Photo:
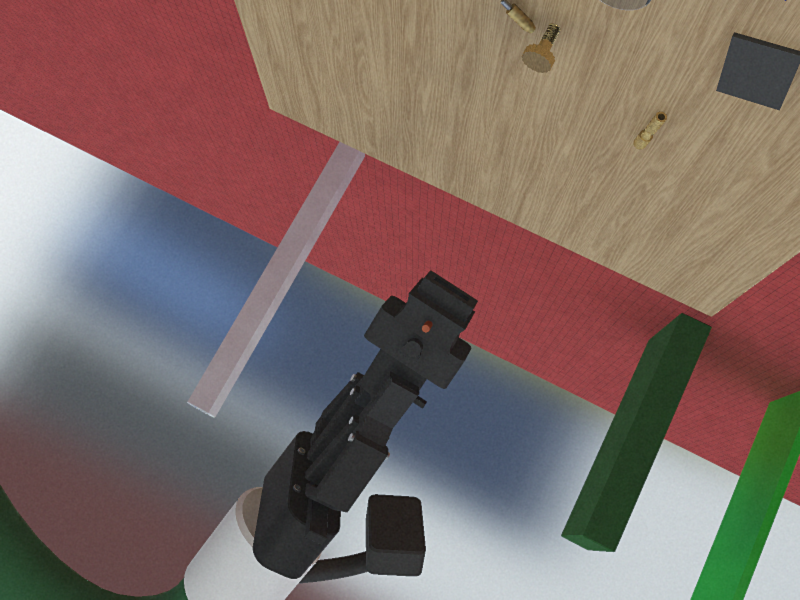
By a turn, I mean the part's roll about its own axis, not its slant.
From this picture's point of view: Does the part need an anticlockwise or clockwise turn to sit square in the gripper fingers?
Anticlockwise
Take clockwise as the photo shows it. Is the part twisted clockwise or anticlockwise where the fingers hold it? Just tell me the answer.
Clockwise
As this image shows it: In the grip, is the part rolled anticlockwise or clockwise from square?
Clockwise
